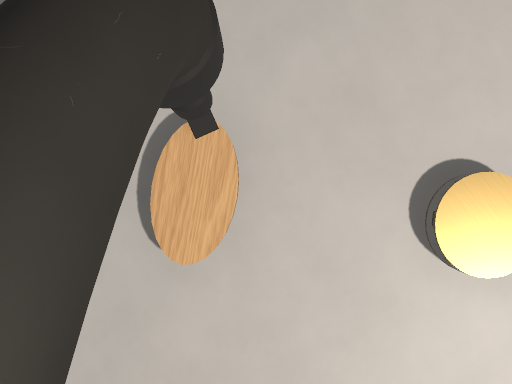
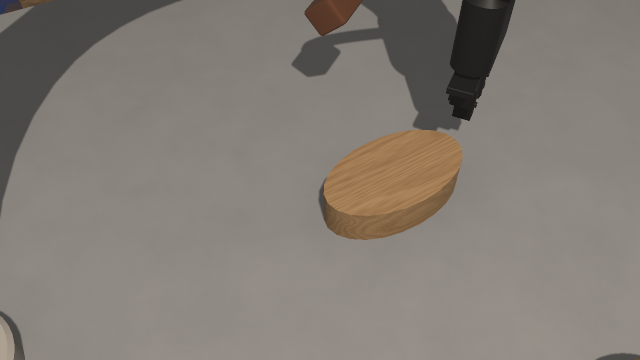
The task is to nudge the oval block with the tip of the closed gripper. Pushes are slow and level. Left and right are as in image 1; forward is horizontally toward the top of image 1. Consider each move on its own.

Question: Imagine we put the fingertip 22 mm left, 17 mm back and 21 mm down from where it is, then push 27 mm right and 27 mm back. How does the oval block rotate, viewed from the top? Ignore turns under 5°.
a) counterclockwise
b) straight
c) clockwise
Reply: c

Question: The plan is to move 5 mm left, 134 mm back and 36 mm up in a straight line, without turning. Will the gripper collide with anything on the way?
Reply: No.

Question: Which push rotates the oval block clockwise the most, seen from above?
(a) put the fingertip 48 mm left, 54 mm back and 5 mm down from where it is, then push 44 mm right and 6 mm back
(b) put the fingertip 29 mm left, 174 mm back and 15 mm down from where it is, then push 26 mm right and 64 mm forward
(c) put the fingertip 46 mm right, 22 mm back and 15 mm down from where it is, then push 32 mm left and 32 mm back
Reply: (a)

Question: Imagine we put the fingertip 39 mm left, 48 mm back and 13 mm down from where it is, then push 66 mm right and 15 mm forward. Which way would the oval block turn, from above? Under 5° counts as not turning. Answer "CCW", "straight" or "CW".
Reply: CW

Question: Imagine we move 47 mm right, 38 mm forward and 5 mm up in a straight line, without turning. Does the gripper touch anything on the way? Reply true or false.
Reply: false

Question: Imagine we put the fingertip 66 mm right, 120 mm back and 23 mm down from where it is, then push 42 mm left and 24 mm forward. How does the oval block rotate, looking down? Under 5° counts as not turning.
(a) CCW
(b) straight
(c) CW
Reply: b

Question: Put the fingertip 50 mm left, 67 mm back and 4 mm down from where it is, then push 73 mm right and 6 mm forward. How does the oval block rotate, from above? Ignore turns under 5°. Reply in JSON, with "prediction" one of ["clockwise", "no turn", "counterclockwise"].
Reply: {"prediction": "clockwise"}

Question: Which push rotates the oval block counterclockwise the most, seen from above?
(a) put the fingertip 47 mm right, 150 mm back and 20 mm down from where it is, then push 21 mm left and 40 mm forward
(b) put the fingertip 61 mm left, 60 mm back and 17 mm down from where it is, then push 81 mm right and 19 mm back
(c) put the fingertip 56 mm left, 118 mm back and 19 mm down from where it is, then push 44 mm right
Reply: (c)
